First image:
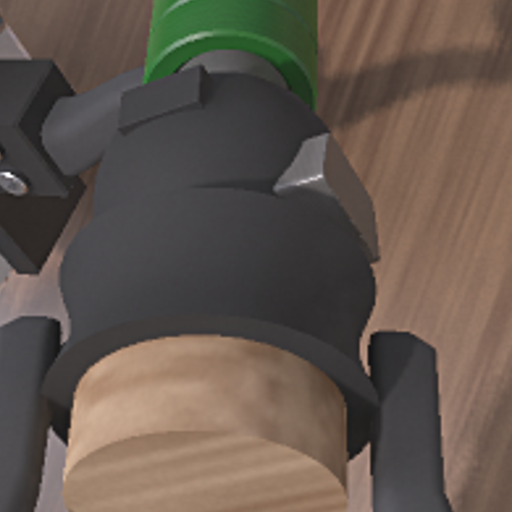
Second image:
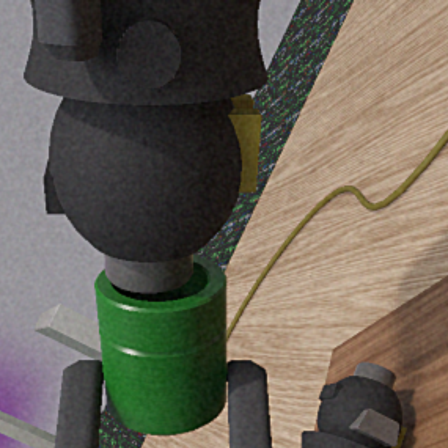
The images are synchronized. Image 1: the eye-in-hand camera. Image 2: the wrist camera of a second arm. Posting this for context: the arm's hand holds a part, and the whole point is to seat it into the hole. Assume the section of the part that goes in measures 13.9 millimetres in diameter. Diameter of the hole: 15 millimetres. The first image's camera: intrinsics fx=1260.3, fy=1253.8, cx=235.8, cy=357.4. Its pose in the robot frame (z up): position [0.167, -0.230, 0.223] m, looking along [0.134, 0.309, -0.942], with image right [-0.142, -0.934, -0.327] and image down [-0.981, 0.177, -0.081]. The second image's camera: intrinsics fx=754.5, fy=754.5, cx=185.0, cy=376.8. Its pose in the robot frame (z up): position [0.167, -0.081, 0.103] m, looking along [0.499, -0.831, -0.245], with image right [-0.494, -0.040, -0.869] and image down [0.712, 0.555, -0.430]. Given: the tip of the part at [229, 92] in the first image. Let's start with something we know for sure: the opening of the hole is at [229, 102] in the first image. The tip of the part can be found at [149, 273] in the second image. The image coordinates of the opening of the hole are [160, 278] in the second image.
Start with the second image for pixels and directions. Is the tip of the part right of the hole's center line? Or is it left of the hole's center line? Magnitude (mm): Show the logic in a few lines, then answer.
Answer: Tip at [149, 273], hole at [160, 278]
Gap along the axis ≈ 0.4 mm
Pushed straight in, it lands at [149, 275]
Its miss has a component of 11.3 px left
Scale that way ≈ 6.33 px/mm
Offset = 11.3 / 6.33 = 1.8 mm
Final answer: left, 1.8 mm

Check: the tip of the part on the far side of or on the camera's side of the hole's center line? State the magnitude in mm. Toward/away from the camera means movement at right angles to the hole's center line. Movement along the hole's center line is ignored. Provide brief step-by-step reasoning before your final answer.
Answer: The second image: tip at [149, 273], hole at [160, 278]
The first image: tip at [229, 92], hole at [229, 102]
Let g be the gap along the axis, d the offset away from the second image's camera, and s the offset to the right in the second image
s ≈ -1.8 mm
In the second image it looks 0.8 mm out along the axis: 0.9 g + 0.44 d = 0.8
In the first image it looks 0.0 mm across the axis (right is positive): 0.87 d + 0.5 s = 0.0
Solving: g = 0.4 mm, d = 1.0 mm
Final answer: far side, 1.0 mm
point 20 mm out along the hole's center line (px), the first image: [219, 225]
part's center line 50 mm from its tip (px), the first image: [207, 459]
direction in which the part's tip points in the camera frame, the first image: [0.04, -0.82, 0.57]
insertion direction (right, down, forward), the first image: [0.05, -0.80, 0.60]
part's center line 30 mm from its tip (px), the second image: [146, 73]
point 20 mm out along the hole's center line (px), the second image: [154, 151]
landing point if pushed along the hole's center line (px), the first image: [230, 89]

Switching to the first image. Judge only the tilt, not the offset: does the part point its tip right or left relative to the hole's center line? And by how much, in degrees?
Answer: left, 1°
